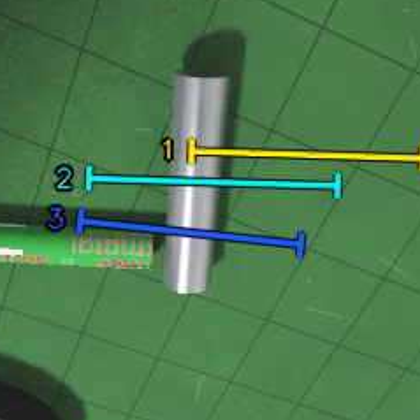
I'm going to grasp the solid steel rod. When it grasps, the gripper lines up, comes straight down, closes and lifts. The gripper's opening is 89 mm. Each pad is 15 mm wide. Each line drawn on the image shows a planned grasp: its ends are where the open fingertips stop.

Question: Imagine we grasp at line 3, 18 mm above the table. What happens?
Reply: It slips out of the fingers as they lift.
